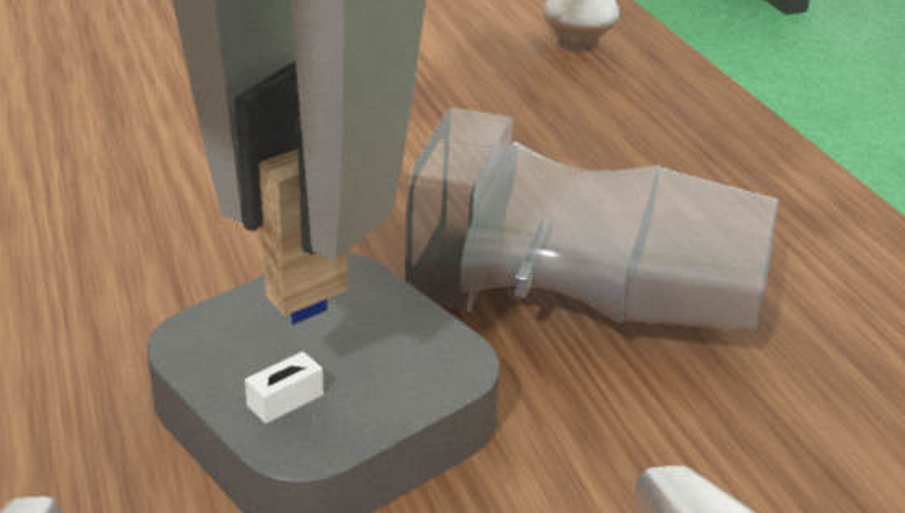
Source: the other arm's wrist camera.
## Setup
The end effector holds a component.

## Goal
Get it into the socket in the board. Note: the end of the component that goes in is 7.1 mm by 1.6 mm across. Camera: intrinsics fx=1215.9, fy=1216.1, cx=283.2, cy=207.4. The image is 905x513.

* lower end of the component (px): x=307, y=315
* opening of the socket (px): x=283, y=373
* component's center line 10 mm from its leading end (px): x=305, y=268
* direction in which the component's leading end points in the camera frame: [0.03, 0.82, 0.57]
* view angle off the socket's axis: 50°
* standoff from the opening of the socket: 10.8 mm
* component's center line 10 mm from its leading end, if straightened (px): x=305, y=267
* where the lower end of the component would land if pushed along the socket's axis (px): x=308, y=364
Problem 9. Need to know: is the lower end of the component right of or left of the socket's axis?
right
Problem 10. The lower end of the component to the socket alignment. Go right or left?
left
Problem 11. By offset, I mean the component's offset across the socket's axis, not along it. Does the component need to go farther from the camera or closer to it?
Closer to the camera, by 2.1 mm.
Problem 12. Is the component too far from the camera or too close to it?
Too far from the camera, by 2.1 mm.
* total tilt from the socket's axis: 2°
